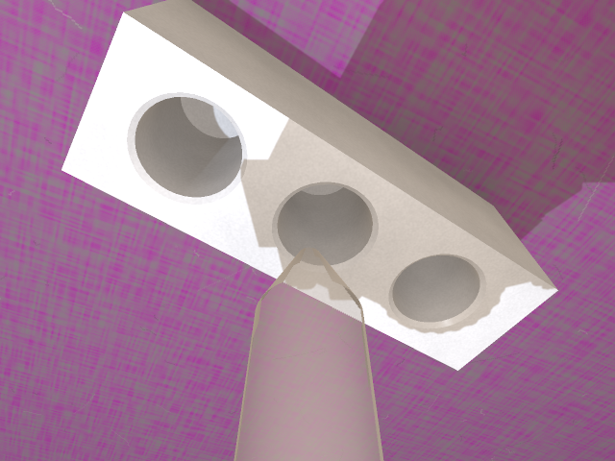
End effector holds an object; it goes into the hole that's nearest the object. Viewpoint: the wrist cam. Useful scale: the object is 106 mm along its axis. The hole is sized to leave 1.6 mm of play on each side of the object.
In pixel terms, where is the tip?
(309, 256)
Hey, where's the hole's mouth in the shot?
(325, 230)
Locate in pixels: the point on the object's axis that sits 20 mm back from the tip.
(309, 313)
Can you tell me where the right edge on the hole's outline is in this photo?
(373, 228)
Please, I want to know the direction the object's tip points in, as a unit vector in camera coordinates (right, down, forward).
[0.00, -0.57, 0.82]
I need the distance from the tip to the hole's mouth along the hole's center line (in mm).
11.0 mm
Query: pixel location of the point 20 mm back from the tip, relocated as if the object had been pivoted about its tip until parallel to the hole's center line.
(309, 309)
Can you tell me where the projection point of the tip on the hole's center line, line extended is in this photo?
(326, 252)
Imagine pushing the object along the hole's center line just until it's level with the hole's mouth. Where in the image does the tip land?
(309, 233)
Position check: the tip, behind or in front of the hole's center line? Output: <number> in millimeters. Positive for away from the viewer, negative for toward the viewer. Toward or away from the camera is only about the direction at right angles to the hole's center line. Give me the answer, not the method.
1.0
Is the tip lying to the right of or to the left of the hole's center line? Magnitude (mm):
Left, 4.6 mm
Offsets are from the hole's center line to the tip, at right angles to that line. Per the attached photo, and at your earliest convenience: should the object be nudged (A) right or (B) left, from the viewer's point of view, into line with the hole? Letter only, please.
A
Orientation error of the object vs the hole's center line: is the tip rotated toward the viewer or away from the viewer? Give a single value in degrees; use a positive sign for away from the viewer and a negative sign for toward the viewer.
-3.4
